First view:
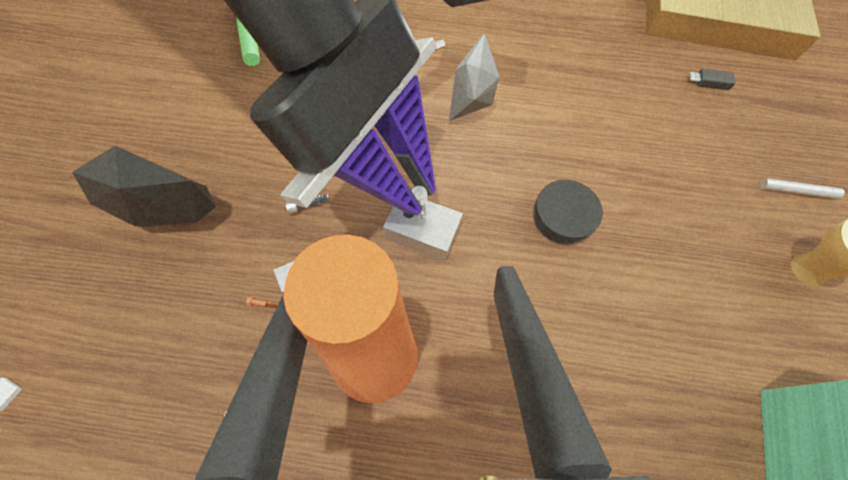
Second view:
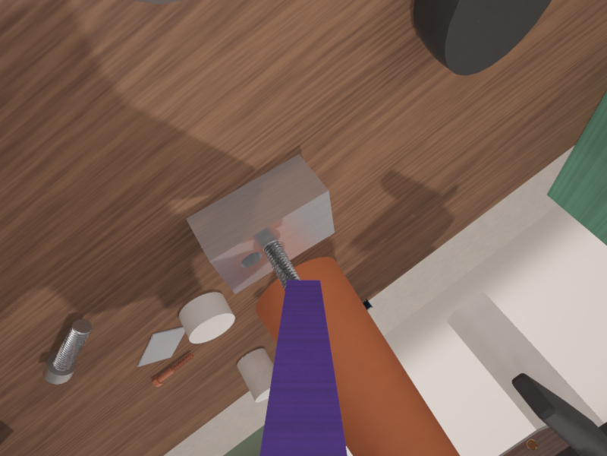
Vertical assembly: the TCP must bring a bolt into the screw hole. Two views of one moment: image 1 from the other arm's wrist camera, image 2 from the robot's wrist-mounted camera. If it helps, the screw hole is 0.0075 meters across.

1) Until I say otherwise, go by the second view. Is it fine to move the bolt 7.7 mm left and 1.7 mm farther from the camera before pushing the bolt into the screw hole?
No. Tilt the bolt's rear end 4° right and 4° closer to the camera, pivoting on its leading end. Then make that move, and guide it straight in.
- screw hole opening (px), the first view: (408, 213)
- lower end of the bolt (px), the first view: (421, 214)
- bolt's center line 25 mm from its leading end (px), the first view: (418, 194)
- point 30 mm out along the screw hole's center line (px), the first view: (408, 187)
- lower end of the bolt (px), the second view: (271, 245)
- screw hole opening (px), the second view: (251, 260)
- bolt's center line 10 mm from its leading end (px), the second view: (285, 271)
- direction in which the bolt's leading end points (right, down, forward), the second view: [-0.46, -0.78, 0.43]
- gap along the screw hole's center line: 0.4 mm
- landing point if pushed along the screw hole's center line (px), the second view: (270, 244)
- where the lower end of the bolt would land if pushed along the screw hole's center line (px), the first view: (421, 214)
